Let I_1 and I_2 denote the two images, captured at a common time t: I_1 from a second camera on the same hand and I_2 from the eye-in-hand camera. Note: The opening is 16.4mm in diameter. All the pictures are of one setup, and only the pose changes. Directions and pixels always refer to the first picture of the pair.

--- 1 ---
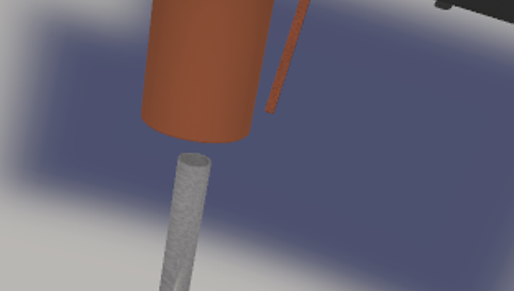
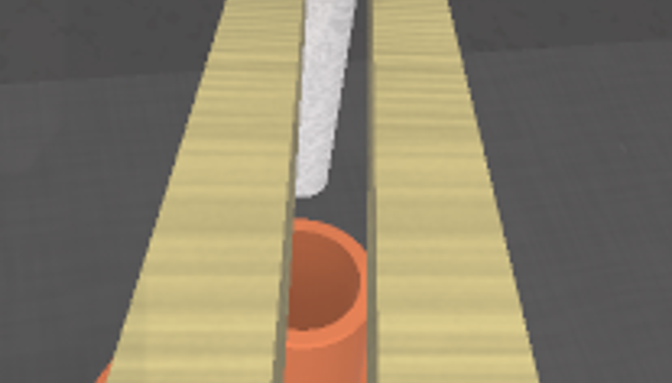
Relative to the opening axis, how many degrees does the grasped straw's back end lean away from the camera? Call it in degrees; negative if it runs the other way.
3
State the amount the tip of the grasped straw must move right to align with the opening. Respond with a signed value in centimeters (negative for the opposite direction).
-0.09
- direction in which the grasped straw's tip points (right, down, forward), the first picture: [0.17, -0.84, -0.51]

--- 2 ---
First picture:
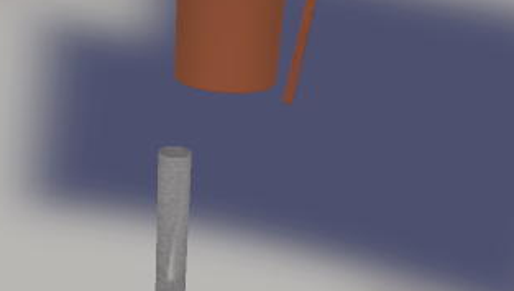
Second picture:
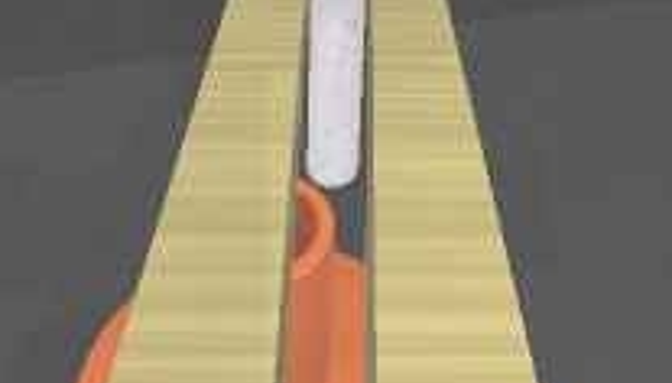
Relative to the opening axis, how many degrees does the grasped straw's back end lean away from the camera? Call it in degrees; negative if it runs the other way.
0
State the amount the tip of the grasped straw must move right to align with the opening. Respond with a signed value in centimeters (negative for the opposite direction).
0.98
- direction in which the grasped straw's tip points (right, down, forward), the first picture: [0.07, -0.88, -0.47]

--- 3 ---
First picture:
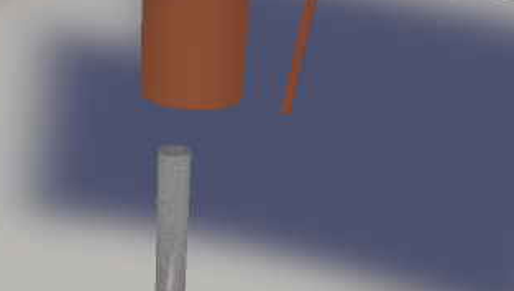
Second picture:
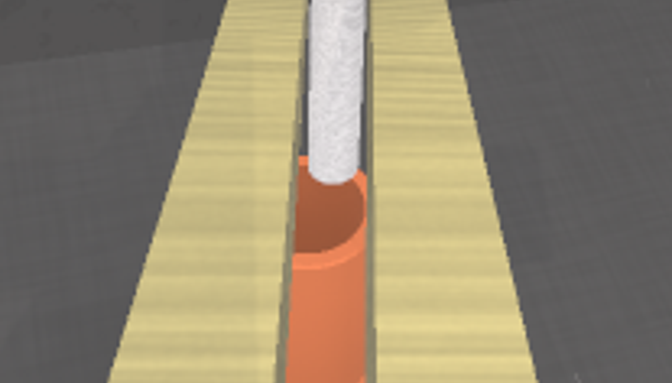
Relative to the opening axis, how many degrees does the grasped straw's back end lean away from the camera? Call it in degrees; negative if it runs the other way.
0
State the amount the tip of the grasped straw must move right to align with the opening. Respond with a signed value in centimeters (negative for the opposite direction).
0.32
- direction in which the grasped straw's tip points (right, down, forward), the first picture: [0.07, -0.88, -0.46]

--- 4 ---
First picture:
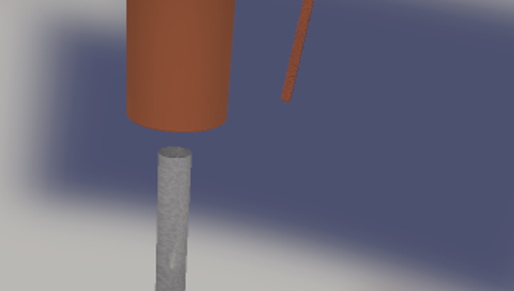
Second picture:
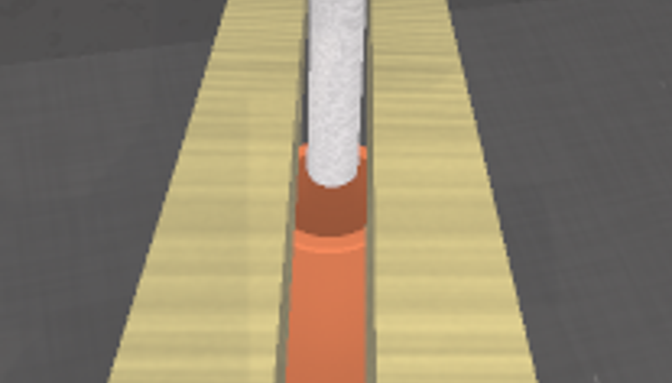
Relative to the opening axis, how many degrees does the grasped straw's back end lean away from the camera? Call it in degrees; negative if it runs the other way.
0
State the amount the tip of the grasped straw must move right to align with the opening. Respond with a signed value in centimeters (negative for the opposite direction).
0.02
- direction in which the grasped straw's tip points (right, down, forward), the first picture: [0.07, -0.88, -0.47]

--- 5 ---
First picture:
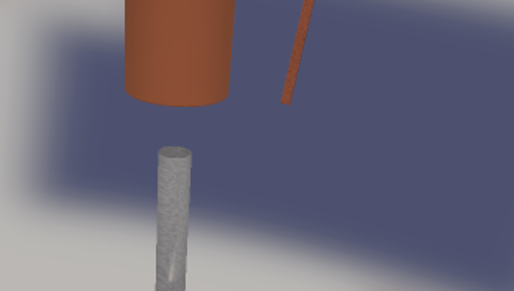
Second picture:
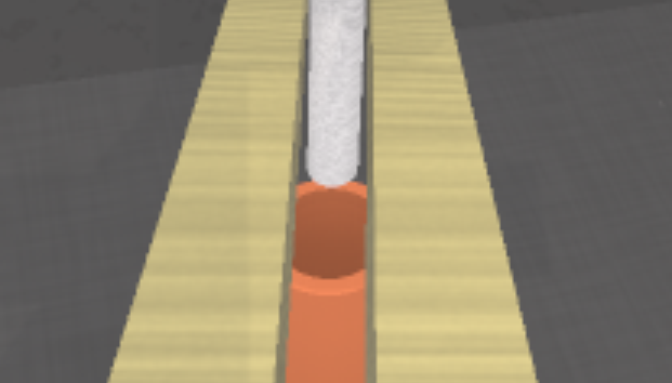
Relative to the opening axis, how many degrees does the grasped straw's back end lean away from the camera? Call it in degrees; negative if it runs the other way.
0
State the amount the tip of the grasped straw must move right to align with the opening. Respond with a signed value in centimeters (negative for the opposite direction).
0.00
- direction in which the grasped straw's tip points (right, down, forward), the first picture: [0.07, -0.88, -0.47]
